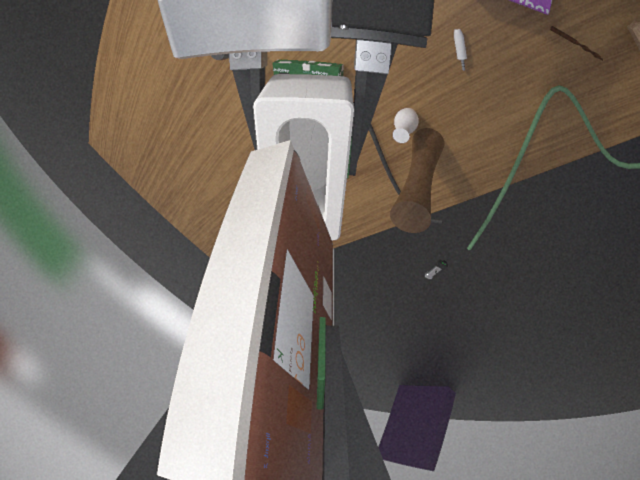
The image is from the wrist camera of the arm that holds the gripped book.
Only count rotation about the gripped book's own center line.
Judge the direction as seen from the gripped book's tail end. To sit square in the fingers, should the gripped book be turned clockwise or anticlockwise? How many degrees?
18° clockwise

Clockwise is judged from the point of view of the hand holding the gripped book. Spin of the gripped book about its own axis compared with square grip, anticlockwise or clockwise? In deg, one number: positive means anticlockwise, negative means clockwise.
+18

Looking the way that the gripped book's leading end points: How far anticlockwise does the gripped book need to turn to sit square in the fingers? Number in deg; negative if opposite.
-18

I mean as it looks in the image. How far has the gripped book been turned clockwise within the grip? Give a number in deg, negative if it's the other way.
-18
